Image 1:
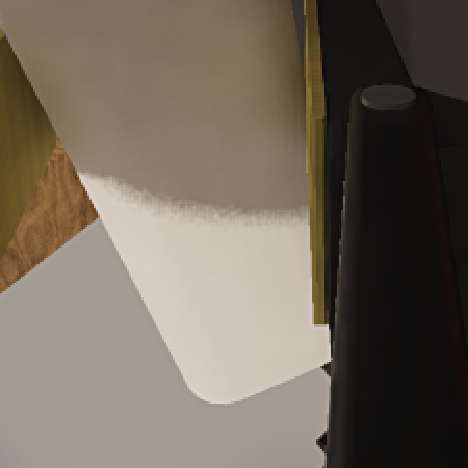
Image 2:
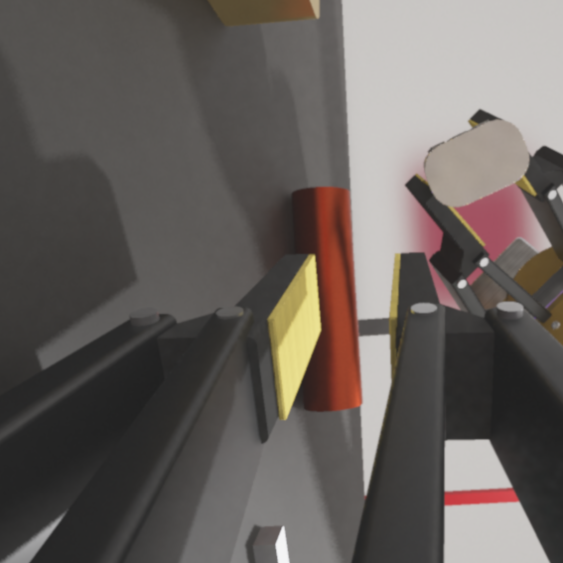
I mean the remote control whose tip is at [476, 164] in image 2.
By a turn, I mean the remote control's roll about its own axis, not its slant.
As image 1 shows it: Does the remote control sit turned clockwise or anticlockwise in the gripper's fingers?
anticlockwise

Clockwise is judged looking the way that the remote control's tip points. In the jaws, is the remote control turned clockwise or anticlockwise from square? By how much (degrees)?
20° anticlockwise
